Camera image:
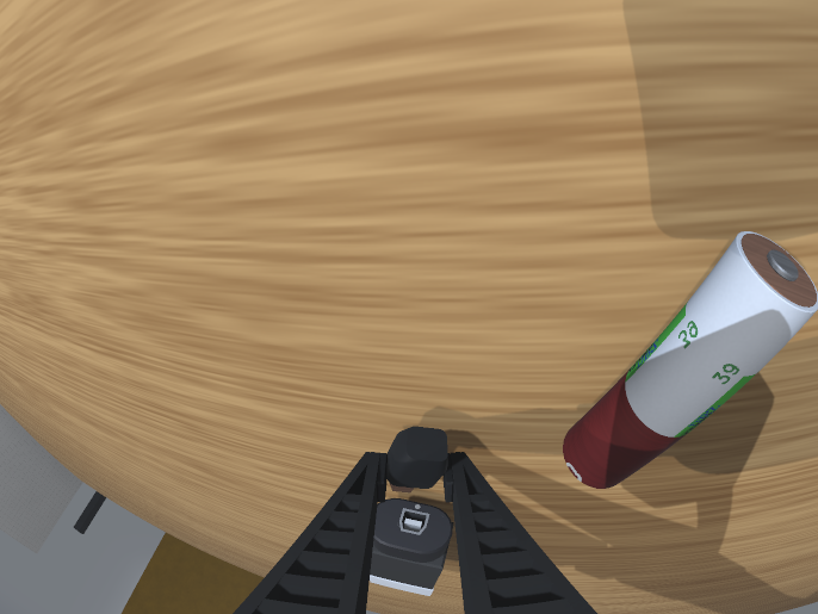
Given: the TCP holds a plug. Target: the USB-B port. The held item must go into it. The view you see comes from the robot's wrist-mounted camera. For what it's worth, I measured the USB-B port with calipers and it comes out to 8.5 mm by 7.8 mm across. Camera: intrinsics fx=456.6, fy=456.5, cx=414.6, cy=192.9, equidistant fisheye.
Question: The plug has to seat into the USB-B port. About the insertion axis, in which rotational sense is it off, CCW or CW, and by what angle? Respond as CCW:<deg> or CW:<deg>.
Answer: CCW:14
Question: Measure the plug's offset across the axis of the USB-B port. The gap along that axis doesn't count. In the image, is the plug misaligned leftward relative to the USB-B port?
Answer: Yes
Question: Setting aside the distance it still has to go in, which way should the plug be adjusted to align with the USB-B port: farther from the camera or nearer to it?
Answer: Nearer
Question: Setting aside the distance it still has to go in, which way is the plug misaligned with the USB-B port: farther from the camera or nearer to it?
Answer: Farther
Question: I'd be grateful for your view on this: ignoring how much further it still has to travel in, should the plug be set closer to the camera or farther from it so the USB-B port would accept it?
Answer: closer
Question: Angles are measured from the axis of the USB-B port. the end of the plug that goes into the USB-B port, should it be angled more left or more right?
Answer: right
